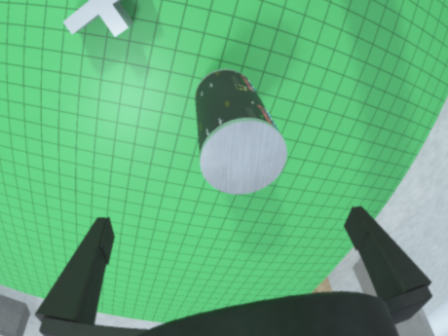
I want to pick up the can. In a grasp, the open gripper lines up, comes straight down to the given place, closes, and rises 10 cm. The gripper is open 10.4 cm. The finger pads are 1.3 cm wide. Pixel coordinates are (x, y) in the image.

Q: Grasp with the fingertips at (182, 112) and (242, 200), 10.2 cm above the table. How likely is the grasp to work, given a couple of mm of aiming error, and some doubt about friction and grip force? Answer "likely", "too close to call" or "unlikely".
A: too close to call
